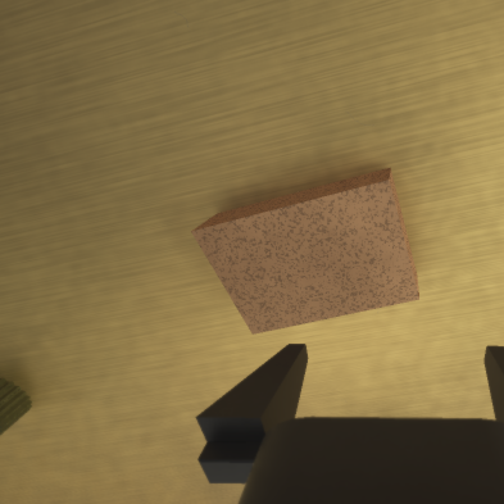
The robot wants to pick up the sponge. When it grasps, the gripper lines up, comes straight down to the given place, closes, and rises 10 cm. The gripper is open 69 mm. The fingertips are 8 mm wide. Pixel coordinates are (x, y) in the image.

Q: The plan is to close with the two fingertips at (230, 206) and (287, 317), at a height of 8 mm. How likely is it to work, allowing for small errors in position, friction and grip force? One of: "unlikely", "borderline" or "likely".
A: likely
